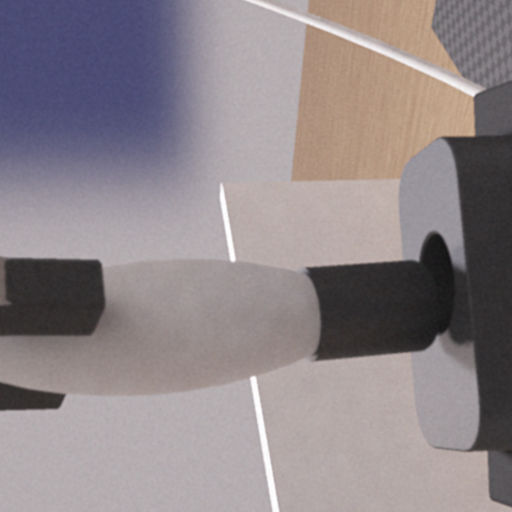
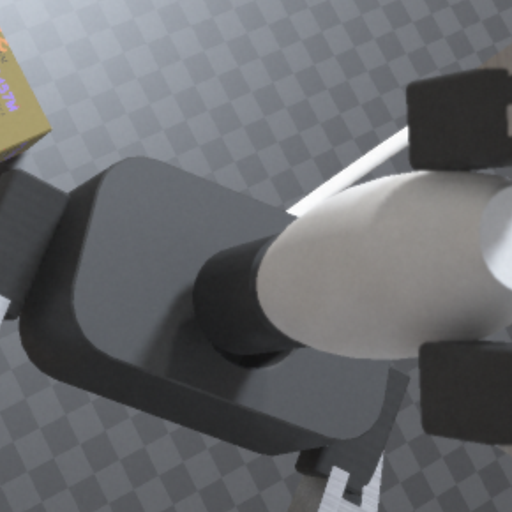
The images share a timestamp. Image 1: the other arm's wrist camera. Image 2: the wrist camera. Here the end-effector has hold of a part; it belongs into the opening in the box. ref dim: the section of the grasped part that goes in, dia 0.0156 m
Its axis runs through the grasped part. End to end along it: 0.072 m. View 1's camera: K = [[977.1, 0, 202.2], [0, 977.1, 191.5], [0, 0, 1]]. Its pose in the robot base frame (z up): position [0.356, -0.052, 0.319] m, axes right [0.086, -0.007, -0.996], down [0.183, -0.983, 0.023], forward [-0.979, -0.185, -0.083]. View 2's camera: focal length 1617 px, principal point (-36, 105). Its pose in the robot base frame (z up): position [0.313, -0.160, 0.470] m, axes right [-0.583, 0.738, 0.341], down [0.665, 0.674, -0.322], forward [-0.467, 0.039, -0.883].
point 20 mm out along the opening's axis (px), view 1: (321, 286)
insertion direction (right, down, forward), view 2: [-0.33, 0.29, 0.90]
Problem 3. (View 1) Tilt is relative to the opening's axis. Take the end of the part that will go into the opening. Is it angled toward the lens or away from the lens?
Away from the lens
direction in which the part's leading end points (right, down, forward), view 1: [0.97, -0.05, 0.25]
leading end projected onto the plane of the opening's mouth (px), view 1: (438, 304)
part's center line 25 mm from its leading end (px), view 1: (279, 316)
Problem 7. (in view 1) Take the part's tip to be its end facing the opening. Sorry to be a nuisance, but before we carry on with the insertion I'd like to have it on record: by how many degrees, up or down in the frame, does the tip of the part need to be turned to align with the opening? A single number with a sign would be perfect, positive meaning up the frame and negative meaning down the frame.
-2.6°
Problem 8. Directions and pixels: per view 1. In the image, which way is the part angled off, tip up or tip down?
Tip up
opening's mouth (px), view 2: (252, 309)
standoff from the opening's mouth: 0.003 m
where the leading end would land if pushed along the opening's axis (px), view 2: (229, 305)
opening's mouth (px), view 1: (435, 282)
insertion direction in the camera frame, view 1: [0.99, -0.02, 0.11]
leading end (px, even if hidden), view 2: (240, 301)
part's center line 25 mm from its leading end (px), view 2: (318, 284)
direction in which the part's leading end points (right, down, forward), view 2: [-0.24, 0.20, 0.95]
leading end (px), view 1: (419, 305)
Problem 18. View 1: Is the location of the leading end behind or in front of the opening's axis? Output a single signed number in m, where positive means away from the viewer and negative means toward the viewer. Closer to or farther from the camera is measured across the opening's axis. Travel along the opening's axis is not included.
-0.001
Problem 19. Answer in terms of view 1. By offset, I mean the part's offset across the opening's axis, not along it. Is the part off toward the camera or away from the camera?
toward the camera
